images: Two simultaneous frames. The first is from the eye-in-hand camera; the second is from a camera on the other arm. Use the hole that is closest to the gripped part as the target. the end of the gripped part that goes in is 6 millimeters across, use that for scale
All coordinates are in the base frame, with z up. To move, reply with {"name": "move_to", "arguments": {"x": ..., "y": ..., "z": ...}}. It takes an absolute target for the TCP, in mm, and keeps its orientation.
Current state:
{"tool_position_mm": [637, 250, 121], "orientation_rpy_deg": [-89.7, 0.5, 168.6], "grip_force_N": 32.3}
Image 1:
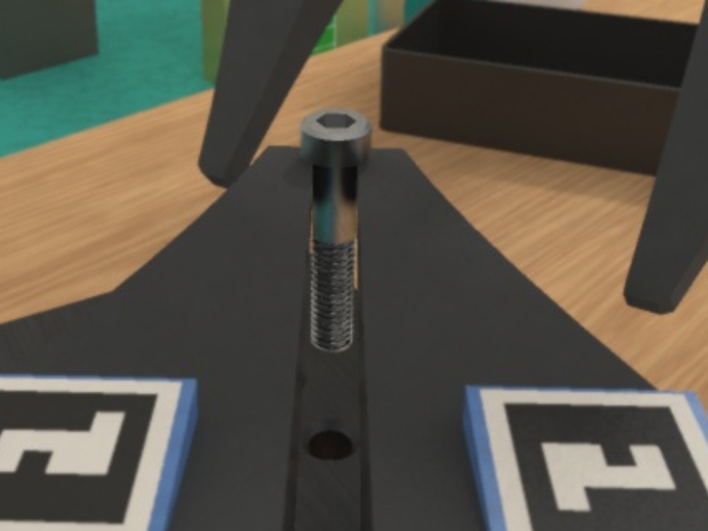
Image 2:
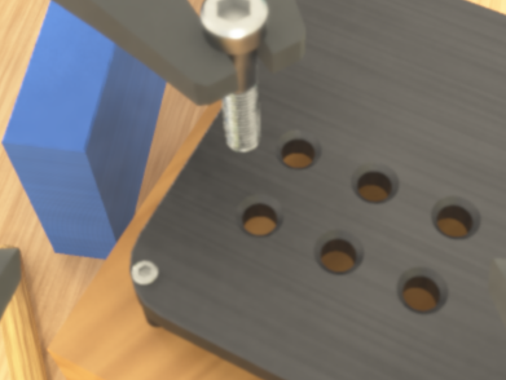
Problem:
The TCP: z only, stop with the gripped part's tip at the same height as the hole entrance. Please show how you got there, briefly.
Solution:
Now at [637, 250, 121]
Move by [0, 0, -21]
x: 637 + 0 = 637
y: 250 + 0 = 250
z: 121 - 21 = 100
=> {"name": "move_to", "arguments": {"x": 637, "y": 250, "z": 100}}

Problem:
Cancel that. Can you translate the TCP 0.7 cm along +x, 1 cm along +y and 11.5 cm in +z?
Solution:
{"name": "move_to", "arguments": {"x": 644, "y": 260, "z": 236}}
